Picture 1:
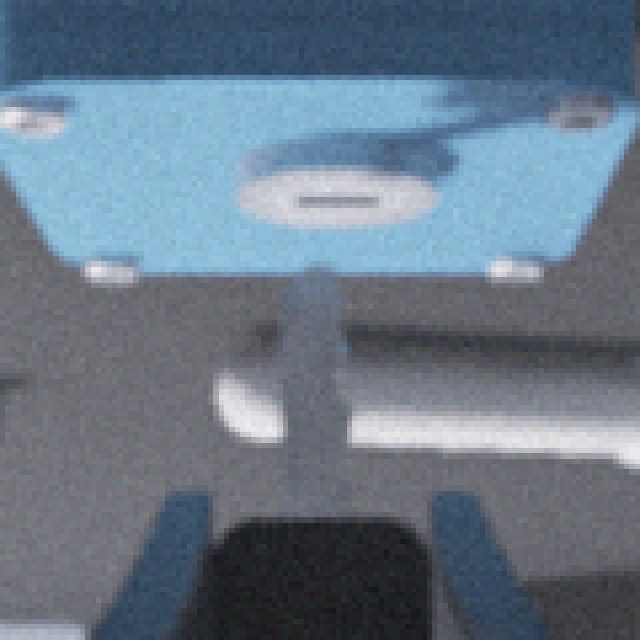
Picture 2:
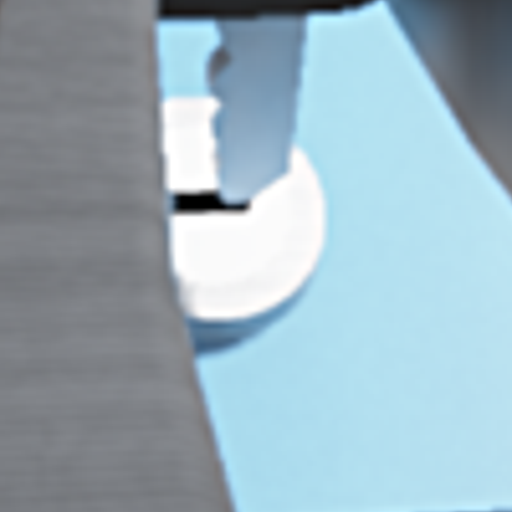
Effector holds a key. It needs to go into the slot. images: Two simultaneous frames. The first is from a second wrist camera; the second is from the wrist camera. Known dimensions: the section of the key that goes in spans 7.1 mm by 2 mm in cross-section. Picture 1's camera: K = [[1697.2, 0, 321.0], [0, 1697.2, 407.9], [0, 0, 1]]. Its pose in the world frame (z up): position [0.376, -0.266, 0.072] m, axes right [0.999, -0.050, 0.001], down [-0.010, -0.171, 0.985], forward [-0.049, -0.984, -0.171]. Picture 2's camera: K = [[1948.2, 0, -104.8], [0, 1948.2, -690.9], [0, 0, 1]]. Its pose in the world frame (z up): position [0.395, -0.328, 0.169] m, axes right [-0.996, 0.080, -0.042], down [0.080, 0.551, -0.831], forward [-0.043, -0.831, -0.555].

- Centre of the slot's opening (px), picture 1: [337, 200]
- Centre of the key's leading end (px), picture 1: [319, 268]
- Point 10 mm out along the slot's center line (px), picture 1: [337, 308]
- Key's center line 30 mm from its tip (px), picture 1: [321, 612]
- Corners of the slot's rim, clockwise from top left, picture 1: [295, 196], [378, 196], [377, 203], [296, 204]
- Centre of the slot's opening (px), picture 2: [204, 202]
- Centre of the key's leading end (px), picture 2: [237, 188]
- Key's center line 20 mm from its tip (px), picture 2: [252, 18]
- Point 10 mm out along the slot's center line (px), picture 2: [210, 125]
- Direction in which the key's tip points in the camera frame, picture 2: [0.05, 0.83, 0.56]
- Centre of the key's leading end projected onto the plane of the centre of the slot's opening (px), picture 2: [232, 243]
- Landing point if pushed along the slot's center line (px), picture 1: [319, 189]
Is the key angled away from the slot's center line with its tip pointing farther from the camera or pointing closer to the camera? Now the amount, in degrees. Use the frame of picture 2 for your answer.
0°
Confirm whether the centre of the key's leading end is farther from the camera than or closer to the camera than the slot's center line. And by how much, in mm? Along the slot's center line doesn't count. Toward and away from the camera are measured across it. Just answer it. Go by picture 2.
Closer, 2.9 mm
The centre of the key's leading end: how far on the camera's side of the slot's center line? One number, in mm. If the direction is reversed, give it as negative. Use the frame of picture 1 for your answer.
3.4
